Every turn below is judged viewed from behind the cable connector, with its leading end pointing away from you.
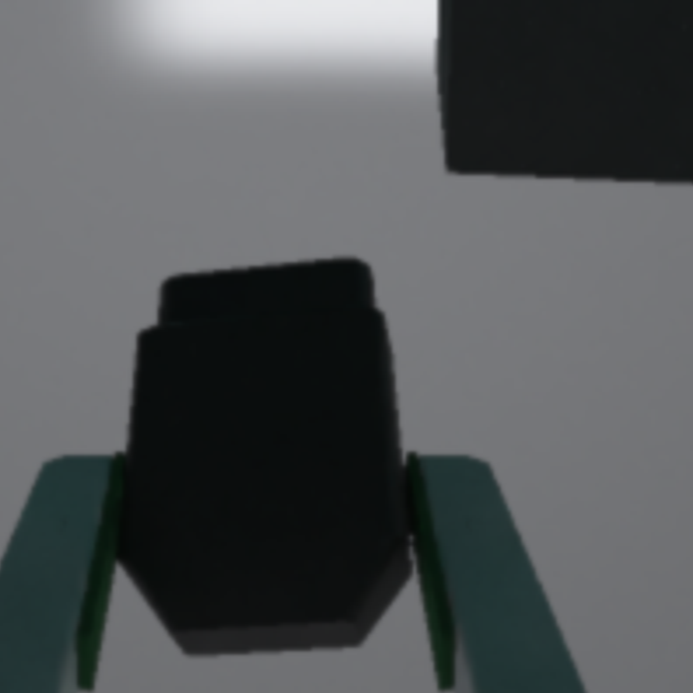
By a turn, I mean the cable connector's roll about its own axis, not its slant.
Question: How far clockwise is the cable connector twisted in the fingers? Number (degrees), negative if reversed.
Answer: -10.7
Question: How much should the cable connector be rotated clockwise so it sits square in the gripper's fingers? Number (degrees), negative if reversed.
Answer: 10.7
